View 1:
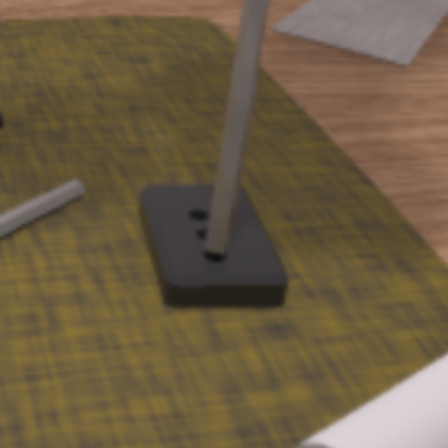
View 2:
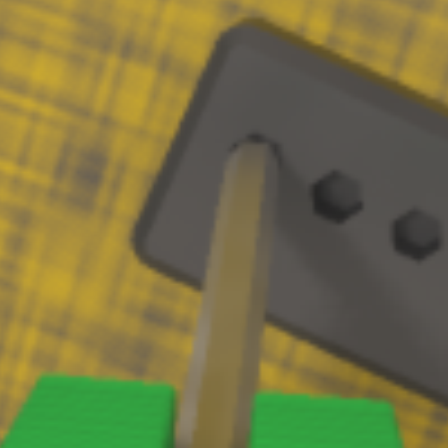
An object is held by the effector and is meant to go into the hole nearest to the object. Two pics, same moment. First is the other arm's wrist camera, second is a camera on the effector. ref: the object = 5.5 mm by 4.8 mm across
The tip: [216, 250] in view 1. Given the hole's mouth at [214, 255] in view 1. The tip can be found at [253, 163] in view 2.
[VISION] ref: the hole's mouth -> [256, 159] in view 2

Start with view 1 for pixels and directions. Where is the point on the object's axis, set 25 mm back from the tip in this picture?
[233, 145]
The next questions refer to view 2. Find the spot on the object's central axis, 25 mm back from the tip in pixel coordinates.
[240, 252]
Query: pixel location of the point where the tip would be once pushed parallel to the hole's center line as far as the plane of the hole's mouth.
[255, 160]
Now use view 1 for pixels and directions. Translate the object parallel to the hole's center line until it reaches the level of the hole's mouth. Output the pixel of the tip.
[215, 255]
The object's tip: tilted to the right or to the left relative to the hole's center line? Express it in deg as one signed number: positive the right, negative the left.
-2
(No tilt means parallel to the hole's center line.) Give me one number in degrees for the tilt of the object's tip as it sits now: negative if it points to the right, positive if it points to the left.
+2°
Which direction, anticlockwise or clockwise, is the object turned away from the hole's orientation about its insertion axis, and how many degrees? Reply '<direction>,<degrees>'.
anticlockwise,19
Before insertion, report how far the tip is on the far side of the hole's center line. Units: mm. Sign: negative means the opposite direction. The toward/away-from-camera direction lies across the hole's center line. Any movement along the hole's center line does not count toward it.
-0.1
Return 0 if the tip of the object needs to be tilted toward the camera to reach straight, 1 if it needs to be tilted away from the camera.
1
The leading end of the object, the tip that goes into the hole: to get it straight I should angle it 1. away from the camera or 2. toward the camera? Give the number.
1
